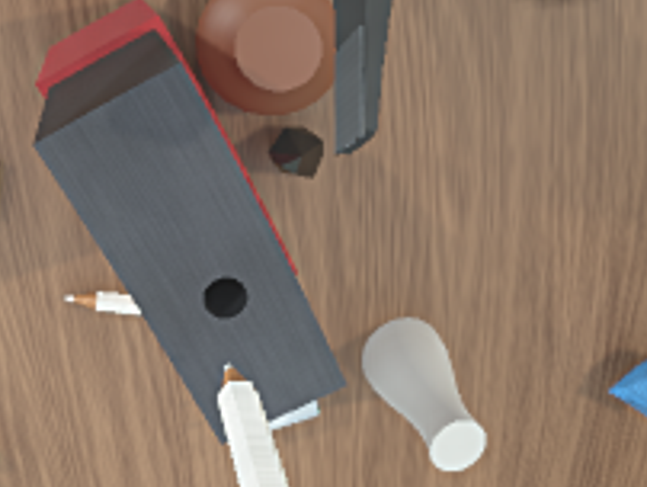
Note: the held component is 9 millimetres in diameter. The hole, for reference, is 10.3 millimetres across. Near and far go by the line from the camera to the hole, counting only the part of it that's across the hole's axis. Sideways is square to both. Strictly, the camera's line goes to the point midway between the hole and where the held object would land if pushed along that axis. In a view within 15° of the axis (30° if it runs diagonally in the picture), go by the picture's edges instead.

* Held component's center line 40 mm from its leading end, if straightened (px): (258, 469)
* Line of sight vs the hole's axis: 25°
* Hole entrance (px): (225, 298)
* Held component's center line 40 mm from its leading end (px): (260, 472)
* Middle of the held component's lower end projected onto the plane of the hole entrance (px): (223, 348)
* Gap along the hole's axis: 8.1 mm
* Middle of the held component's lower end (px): (228, 365)
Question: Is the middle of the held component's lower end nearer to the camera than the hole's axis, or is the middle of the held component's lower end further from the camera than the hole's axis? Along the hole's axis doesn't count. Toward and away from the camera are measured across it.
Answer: Further
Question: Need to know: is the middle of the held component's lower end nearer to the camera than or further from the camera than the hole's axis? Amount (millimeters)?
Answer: Further, 12.2 mm
